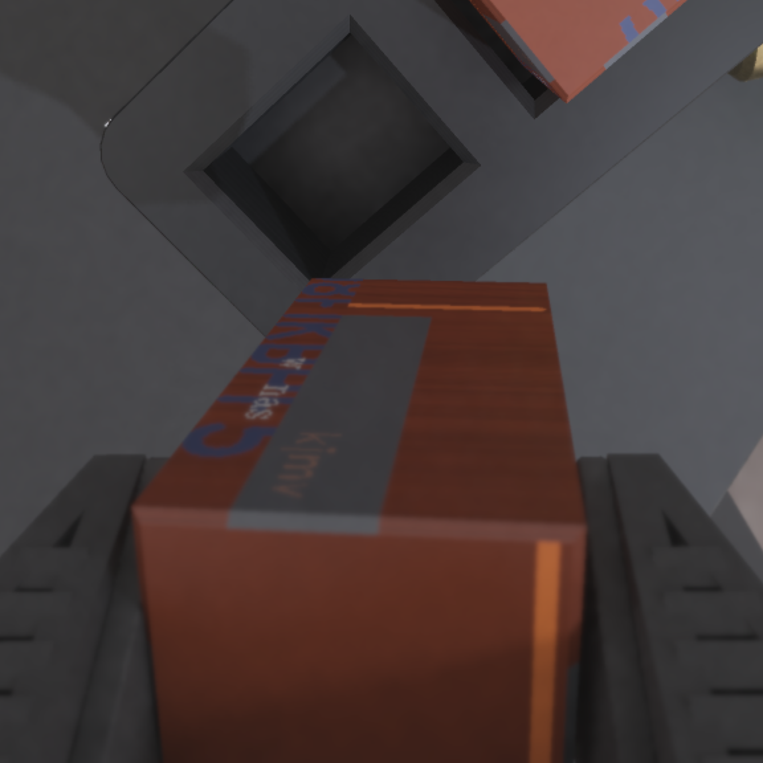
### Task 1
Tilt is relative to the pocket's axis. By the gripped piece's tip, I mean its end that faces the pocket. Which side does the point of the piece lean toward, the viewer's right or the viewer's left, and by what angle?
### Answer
The viewer's right, 5°
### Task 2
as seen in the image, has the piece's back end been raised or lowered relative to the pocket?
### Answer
it's been raised.
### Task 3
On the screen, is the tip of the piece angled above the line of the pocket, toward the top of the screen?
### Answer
No
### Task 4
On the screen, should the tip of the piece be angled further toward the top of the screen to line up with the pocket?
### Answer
Yes
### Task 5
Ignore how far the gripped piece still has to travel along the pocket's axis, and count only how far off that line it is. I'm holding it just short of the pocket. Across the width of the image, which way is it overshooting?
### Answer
To the right.
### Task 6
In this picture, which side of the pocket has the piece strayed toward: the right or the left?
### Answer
It has strayed toward the right.
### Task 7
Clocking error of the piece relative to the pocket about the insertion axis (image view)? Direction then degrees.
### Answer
CW 41 deg
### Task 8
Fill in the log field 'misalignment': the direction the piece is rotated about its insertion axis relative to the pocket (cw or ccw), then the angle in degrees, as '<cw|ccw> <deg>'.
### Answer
cw 41
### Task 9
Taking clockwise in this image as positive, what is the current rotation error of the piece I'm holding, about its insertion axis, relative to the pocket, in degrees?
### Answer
+41°
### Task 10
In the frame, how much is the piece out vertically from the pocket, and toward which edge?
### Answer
16.7 mm, toward the bottom edge
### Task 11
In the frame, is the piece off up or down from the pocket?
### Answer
down
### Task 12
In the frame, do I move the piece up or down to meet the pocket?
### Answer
up
